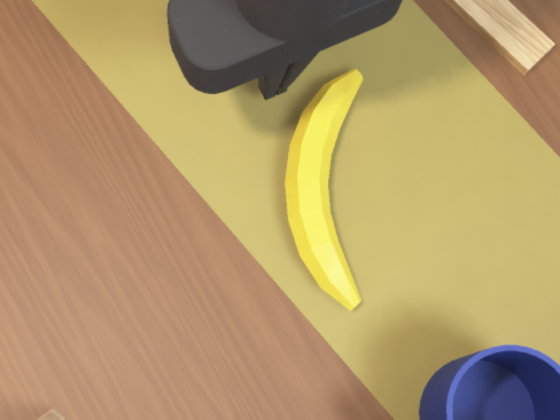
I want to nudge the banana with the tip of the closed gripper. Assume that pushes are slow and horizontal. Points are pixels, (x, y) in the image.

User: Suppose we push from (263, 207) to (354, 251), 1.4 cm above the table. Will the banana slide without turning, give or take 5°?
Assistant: No.
